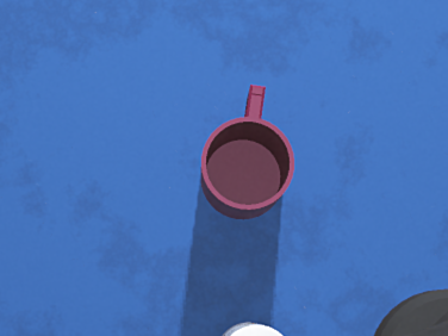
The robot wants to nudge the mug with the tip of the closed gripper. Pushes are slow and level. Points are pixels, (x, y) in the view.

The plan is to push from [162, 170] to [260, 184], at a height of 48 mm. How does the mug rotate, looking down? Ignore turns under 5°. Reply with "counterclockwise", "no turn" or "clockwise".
counterclockwise
